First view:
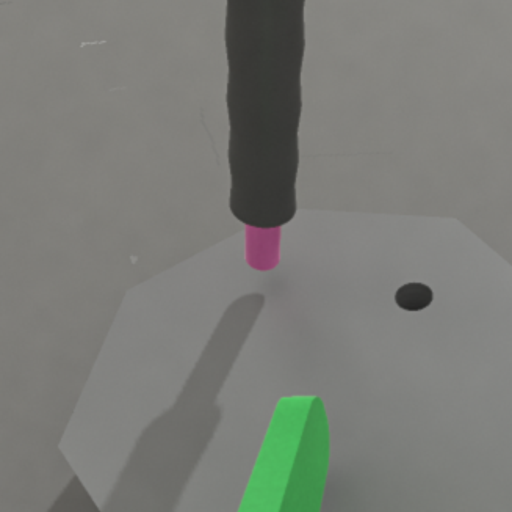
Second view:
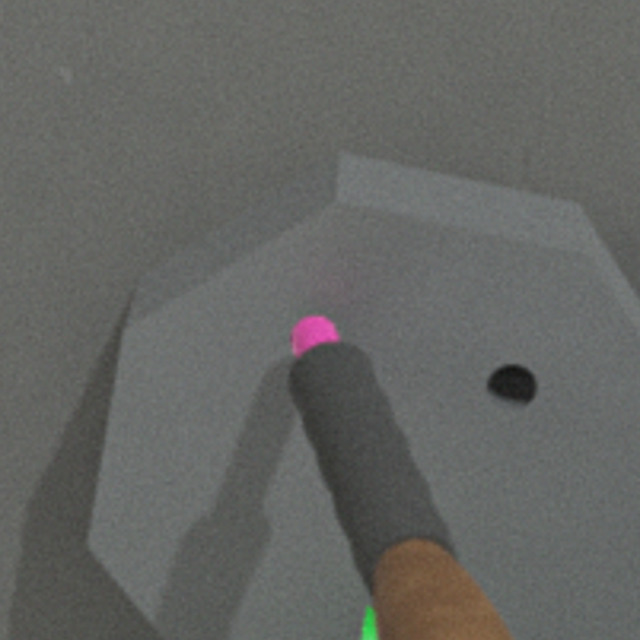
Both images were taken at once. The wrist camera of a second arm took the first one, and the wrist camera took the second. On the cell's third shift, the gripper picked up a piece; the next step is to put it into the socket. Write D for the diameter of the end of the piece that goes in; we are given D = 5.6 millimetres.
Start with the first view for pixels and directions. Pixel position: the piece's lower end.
(262, 258)

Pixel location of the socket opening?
(413, 296)

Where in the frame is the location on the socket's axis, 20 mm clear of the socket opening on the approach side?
(403, 204)

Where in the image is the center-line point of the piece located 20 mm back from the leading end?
(263, 164)

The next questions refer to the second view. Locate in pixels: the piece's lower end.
(313, 336)

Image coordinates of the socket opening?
(511, 387)

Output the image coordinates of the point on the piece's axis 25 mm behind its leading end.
(353, 431)

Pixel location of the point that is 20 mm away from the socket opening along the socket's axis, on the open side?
(519, 460)

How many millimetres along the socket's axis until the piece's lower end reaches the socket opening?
3.6 mm

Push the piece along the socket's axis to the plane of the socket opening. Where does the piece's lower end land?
(314, 325)

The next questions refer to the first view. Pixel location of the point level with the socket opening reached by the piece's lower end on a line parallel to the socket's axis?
(267, 274)

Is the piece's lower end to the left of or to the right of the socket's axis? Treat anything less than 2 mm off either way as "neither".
Left

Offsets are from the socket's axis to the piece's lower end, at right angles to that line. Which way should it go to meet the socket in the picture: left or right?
Right

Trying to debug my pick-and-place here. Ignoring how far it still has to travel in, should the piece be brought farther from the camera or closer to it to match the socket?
Closer

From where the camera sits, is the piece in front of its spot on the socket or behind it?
behind

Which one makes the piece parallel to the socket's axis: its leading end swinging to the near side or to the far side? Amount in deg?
3 deg to the near side

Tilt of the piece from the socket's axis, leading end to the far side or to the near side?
Far side

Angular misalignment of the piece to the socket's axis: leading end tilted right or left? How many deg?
12 deg left

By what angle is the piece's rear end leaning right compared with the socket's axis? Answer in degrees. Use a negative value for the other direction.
12

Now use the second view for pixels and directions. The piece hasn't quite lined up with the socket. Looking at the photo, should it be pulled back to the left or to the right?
It should be pulled back to the right.

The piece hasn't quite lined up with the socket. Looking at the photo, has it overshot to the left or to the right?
It has overshot to the left.
